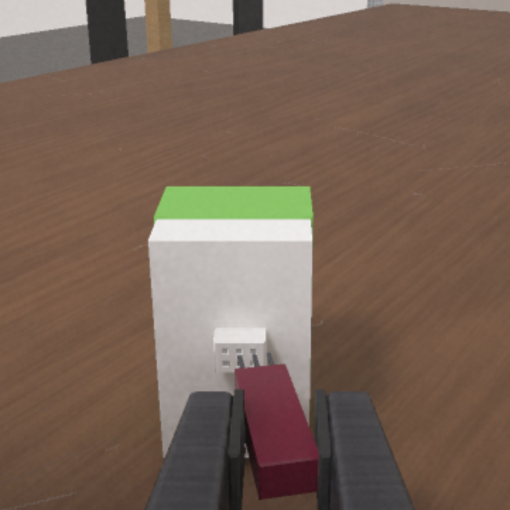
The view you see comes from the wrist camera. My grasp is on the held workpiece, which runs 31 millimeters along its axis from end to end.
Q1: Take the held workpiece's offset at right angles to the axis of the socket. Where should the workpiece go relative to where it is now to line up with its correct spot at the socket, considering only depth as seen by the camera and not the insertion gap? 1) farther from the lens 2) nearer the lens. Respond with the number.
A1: 1

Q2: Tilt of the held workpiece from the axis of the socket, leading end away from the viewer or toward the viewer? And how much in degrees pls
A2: 3° away

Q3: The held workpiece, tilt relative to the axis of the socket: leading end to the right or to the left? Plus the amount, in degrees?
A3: 11° left

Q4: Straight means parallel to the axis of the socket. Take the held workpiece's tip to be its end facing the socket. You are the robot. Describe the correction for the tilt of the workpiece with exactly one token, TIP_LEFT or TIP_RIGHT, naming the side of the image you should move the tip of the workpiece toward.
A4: TIP_RIGHT
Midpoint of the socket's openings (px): [239, 357]
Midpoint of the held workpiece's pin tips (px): [254, 362]
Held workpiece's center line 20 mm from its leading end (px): [275, 432]
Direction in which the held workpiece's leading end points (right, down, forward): [-0.19, -0.32, 0.93]
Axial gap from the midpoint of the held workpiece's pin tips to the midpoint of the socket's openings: 3 mm
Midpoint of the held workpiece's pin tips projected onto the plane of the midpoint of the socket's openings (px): [254, 351]
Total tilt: 11°
